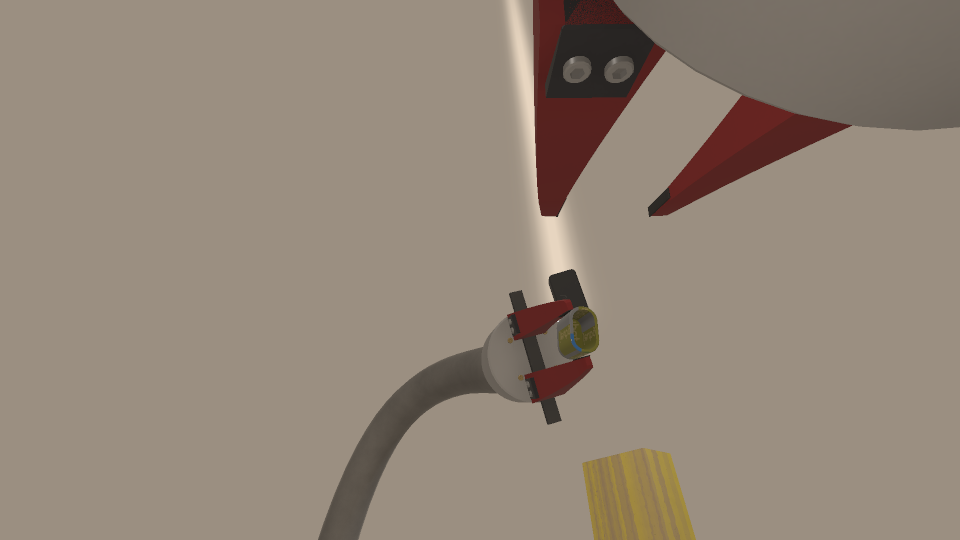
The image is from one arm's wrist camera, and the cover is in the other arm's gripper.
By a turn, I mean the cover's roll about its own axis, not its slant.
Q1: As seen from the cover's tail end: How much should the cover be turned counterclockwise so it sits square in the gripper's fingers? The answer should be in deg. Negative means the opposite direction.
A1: -17

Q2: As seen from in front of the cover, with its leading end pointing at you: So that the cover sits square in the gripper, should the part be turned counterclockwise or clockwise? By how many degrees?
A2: Counterclockwise, 17°

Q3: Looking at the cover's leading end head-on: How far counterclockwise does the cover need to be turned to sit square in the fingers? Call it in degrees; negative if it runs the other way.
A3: +17

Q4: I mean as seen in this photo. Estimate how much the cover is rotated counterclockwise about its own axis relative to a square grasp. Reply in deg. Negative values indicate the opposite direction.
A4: -17
